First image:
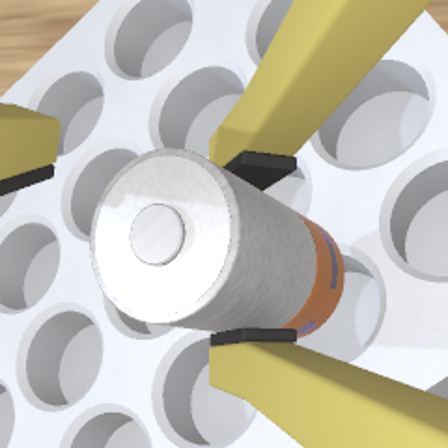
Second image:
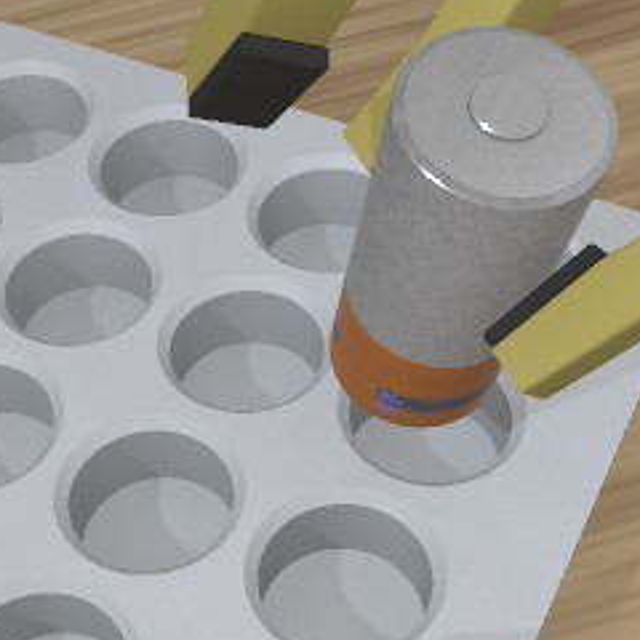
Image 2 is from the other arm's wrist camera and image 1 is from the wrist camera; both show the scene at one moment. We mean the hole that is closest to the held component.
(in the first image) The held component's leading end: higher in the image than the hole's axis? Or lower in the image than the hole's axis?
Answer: higher

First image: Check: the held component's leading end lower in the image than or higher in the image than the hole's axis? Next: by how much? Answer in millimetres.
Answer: higher, 2.9 mm

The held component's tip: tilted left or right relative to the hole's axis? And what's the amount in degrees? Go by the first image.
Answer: left, 0.7 deg

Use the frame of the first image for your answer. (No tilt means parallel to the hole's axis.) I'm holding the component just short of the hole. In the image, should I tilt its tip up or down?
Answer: Down

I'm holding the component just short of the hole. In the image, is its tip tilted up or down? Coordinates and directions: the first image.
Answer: Up
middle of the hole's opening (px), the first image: (319, 306)
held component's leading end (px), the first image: (286, 279)
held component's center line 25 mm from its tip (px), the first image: (234, 261)
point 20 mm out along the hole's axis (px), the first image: (284, 279)
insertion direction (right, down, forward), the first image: [0.45, 0.18, 0.88]
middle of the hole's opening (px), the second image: (431, 407)
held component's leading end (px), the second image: (413, 353)
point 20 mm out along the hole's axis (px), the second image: (445, 323)
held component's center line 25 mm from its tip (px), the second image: (452, 251)
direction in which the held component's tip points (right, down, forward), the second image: [-0.07, 0.35, 0.94]
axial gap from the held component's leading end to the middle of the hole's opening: 12.6 mm
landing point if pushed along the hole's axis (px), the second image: (406, 404)
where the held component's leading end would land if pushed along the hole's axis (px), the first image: (307, 296)

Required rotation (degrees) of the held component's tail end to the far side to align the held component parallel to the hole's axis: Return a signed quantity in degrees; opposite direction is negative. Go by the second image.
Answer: +7.2

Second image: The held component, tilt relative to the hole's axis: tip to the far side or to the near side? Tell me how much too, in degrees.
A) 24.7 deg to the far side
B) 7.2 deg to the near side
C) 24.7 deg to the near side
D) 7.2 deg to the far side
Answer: D
